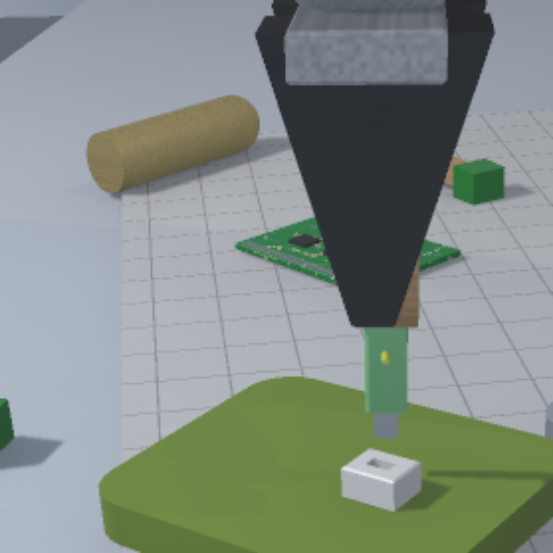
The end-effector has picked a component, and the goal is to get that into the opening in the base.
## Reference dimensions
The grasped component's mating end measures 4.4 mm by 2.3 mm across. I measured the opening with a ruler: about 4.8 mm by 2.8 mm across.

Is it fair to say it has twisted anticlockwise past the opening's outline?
Yes
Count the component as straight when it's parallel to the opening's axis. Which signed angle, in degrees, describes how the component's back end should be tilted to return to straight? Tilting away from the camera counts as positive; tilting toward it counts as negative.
+14.6°
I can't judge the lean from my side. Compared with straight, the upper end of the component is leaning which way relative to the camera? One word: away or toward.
toward
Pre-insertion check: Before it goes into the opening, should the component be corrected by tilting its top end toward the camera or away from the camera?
Its top end should be tilted 14.6° away from the camera.
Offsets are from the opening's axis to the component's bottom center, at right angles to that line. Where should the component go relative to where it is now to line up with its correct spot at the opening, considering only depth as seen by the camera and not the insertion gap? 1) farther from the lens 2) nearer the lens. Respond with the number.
2
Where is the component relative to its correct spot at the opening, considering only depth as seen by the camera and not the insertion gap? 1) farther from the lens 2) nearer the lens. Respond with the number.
1
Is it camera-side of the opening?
No.
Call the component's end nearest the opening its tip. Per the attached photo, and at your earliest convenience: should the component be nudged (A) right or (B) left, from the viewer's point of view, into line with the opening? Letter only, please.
B
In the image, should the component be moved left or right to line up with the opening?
Left
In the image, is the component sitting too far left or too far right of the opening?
Right
